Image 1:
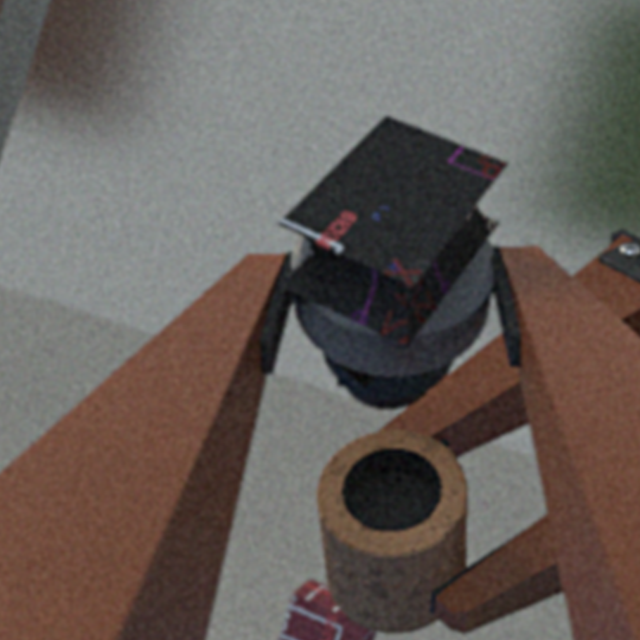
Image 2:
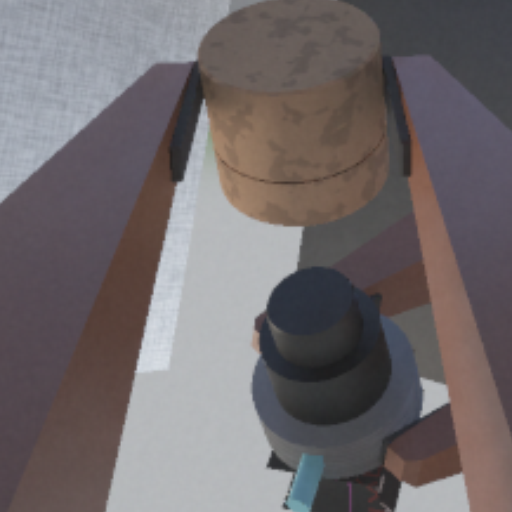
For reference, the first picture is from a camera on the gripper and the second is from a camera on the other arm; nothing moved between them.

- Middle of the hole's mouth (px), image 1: [392, 488]
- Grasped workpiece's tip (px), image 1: [387, 372]
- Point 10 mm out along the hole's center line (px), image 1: [390, 451]
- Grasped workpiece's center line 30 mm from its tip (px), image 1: [395, 241]
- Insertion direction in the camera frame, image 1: [0.02, 0.82, 0.57]
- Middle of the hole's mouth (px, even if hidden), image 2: [304, 169]
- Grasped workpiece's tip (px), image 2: [309, 299]
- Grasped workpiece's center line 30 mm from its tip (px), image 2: [345, 414]
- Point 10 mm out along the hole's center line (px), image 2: [310, 217]
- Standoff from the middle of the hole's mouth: 27 mm
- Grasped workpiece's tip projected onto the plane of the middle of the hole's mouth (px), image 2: [292, 177]
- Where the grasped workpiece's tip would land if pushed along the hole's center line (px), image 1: [393, 476]
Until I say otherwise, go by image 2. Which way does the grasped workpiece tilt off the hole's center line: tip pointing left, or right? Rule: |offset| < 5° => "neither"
Left
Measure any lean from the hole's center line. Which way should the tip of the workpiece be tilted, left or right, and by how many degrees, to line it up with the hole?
Right, 7 degrees
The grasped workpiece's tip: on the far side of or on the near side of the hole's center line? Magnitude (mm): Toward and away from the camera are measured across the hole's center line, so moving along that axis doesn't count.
Near side, 2 mm
